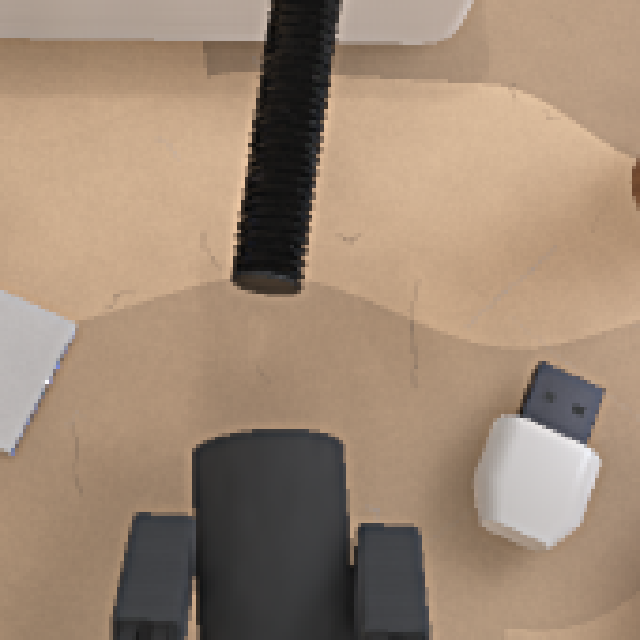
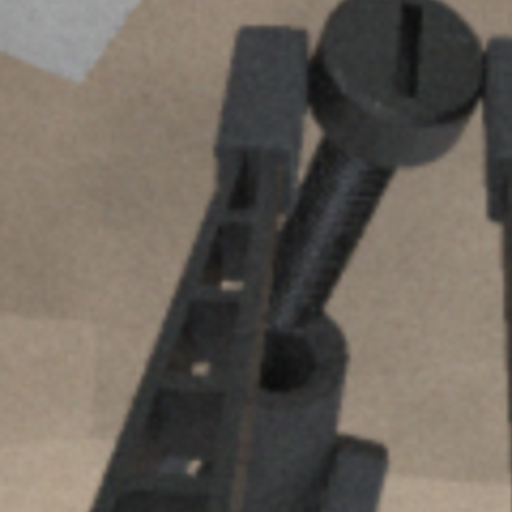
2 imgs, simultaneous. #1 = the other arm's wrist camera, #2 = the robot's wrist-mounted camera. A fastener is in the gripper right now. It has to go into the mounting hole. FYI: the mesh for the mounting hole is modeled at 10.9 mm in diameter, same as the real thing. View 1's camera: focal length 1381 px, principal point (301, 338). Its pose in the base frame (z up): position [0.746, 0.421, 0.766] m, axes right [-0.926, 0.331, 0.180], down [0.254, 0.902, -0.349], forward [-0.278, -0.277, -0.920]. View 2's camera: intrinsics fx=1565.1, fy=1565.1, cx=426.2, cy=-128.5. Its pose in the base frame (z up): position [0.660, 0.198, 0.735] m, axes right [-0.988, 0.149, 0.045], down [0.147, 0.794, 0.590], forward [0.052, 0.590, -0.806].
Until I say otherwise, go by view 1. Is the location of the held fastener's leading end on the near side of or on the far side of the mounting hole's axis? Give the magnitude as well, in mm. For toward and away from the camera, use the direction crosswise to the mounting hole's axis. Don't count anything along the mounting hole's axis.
7.6 mm to the near side

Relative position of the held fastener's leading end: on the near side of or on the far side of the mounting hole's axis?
near side

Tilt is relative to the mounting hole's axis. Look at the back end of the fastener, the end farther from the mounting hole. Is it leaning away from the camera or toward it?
Toward it

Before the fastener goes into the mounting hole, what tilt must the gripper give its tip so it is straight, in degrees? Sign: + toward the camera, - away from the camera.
+9°

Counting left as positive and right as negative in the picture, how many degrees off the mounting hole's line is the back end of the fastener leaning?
-11°

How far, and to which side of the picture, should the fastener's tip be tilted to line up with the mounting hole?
11° to the right
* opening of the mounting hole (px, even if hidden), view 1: (267, 452)
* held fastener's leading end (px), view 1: (266, 286)
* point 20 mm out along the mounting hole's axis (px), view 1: (260, 311)
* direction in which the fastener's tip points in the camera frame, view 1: [-0.13, 0.97, -0.22]
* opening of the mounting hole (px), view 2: (279, 352)
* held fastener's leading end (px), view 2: (287, 300)
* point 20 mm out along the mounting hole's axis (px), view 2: (291, 258)
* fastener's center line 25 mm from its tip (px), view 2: (335, 200)
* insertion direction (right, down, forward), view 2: [-0.13, 0.81, 0.56]
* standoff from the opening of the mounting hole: 20.4 mm
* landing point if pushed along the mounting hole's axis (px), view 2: (275, 397)
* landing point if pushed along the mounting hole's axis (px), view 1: (274, 434)
